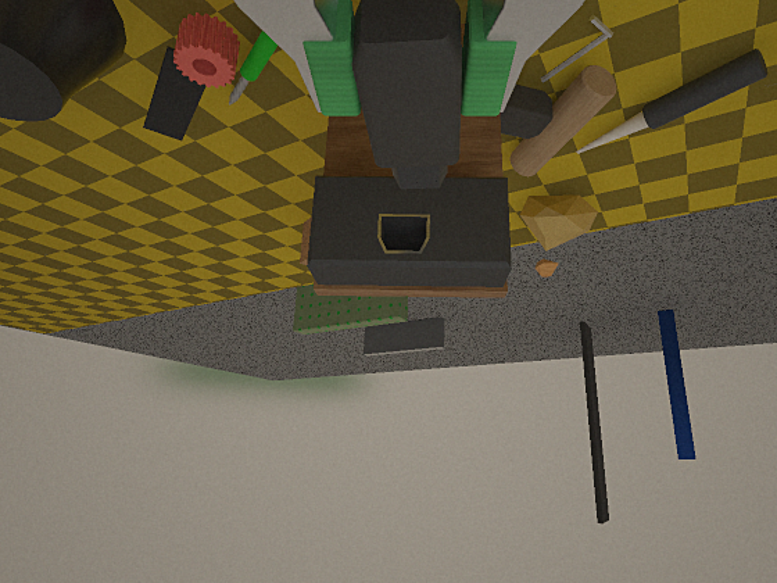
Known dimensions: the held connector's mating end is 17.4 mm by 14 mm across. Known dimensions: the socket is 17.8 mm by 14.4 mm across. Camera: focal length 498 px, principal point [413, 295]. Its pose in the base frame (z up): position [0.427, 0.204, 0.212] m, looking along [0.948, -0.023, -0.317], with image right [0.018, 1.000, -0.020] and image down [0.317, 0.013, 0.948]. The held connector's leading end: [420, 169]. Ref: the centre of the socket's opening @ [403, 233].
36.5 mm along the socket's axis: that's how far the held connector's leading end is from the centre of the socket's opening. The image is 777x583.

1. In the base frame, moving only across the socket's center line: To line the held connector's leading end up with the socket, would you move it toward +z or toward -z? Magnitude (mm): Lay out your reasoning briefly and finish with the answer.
Move to the right ≈ -6.8 mm, along [0.00, 1.00, -0.06]
Move further from the camera ≈ -4.5 mm, along [0.00, -0.06, -1.00]
z: -6.8 × -0.06 + -4.5 × -1.0 = 4.9 mm
Answer: 4.9 mm +z
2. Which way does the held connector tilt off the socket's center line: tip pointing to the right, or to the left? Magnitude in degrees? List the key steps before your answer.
Tip at [420, 169]
50 mm back along its center line: [407, 41]
If it were straight, that would be at [418, 45]
The difference has a component of 11.2 px to the left
At about 4.49 px/mm, that's 11.2 / 4.49 = 2.5 mm
Its back end leans asin(2.5 / 50) = 3° that way, so its tip points to the right
Answer: 3 deg right
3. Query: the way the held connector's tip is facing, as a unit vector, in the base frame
[1.00, 0.05, 0.02]
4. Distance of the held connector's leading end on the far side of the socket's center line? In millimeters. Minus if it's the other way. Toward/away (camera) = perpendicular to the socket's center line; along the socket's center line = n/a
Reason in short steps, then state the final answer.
Tip at [420, 169], socket at [403, 233]
Gap along the axis ≈ 36.5 mm
Pushed straight in, it lands at [420, 222]
Its miss has a component of 10.5 px further from the camera
Scale that way ≈ 2.35 px/mm
Offset = 10.5 / 2.35 = 4.5 mm
Answer: 4.5
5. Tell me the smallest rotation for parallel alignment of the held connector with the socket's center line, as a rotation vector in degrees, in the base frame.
[0, 1, -3]
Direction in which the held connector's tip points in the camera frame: [0.07, 0.34, 0.94]
